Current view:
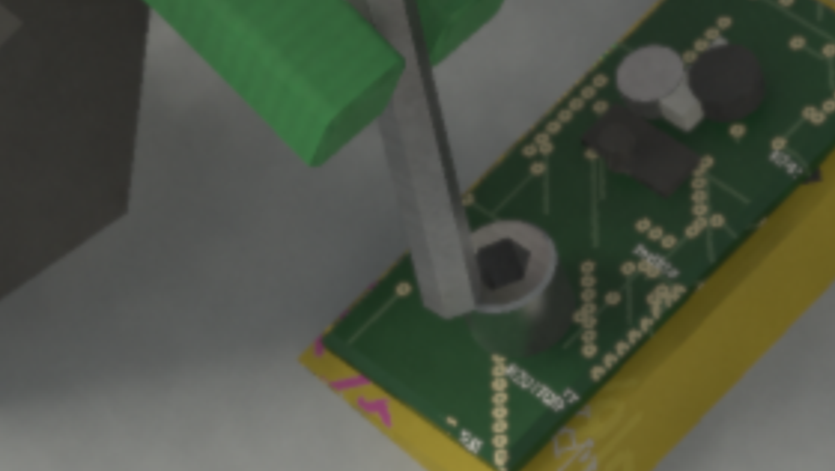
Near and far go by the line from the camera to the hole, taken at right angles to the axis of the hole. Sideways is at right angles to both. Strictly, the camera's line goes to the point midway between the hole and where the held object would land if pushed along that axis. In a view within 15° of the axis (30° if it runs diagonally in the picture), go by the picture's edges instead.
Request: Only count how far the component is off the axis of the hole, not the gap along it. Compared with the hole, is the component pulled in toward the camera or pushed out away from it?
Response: Pulled in
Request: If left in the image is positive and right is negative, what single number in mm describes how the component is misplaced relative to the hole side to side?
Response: +4.8 mm
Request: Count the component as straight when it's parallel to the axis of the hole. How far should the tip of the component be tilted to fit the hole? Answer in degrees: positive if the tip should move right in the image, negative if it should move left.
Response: +8°
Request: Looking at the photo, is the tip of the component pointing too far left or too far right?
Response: It's pointing too far left.
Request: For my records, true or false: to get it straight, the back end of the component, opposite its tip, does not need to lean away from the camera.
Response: True
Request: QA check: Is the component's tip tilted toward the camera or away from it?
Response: The tip is tilted 4° toward the camera.
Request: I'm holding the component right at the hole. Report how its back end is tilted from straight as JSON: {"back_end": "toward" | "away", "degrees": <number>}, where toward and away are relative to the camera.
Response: {"back_end": "away", "degrees": 4}
